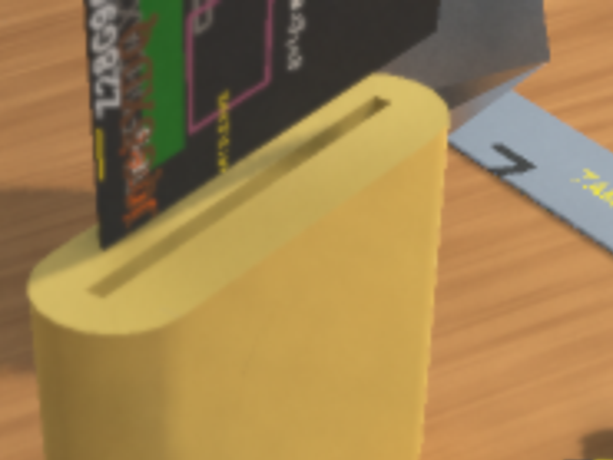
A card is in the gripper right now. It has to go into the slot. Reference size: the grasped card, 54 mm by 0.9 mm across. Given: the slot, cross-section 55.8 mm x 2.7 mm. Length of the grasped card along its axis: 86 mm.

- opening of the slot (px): (247, 191)
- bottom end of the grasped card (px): (273, 137)
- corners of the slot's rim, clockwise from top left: (84, 290), (375, 95), (392, 102), (102, 298)
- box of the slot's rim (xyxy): [84, 95, 392, 298]
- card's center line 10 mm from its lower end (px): (276, 66)
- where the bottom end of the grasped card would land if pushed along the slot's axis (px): (273, 171)
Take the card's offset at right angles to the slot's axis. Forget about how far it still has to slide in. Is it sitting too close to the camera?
No
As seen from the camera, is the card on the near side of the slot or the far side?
far
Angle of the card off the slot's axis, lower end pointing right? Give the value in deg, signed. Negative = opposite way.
-1
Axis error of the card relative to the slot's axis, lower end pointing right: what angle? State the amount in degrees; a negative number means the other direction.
-1
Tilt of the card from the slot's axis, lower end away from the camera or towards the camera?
away
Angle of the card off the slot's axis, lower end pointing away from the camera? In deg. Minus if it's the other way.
14
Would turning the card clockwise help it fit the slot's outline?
No.
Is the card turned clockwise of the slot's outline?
Yes.
